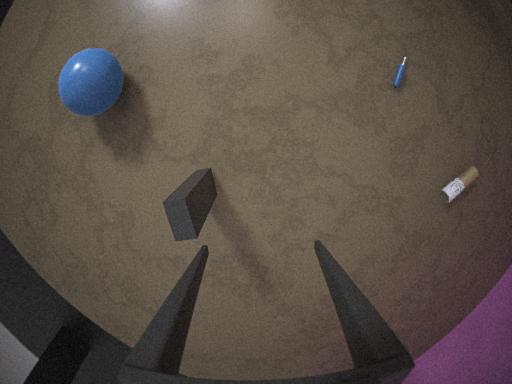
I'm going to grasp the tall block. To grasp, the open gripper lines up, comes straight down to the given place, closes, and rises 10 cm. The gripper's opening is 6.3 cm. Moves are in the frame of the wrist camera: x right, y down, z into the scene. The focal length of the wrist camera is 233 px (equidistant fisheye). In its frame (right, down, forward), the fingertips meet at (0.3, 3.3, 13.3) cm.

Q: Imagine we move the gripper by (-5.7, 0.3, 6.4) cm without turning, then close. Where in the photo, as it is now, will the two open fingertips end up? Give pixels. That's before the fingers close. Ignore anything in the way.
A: (161, 233) and (229, 232)

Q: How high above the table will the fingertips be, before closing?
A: 6.4 cm

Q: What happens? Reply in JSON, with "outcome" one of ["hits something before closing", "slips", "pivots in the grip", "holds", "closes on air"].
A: {"outcome": "closes on air"}
